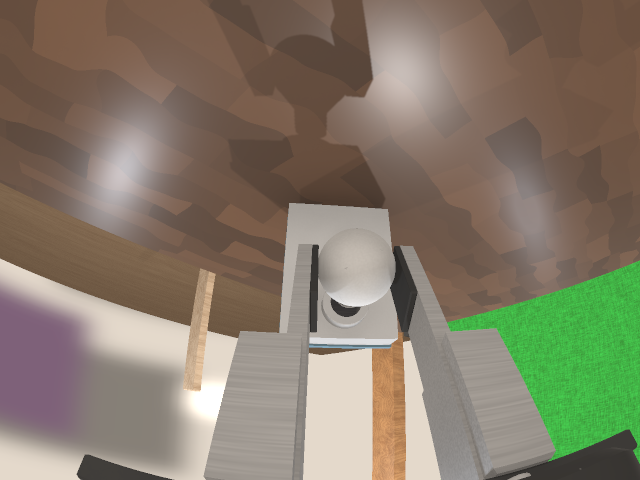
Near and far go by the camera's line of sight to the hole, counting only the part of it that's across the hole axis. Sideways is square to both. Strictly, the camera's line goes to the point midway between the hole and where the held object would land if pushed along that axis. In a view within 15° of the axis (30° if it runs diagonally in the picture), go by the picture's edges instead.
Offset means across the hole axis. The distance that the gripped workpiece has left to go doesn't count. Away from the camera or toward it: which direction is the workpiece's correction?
Toward the camera.
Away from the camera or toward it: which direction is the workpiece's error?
Away from the camera.
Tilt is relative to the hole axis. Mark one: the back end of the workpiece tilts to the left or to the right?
left
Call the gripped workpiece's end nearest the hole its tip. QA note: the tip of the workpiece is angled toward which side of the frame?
Right
